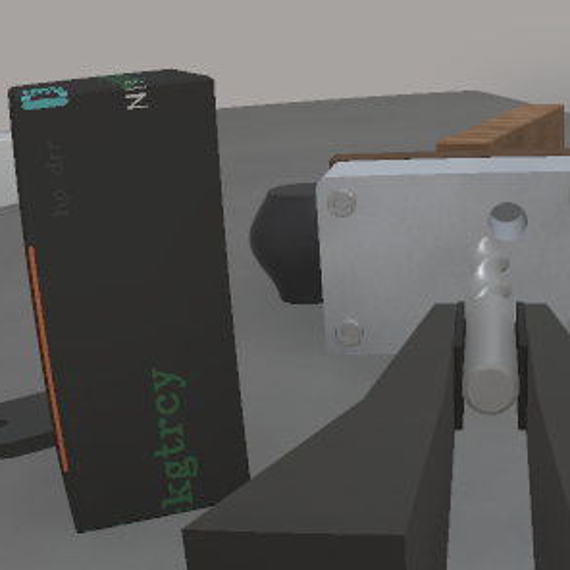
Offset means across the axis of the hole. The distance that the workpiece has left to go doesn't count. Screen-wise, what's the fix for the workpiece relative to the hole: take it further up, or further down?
Take it further up on the screen.
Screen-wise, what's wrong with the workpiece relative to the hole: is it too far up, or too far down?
It's too far down on the screen.
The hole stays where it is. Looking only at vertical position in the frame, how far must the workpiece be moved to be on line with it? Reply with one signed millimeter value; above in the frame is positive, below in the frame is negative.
+3.6 mm
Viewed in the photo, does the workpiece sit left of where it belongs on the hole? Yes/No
Yes
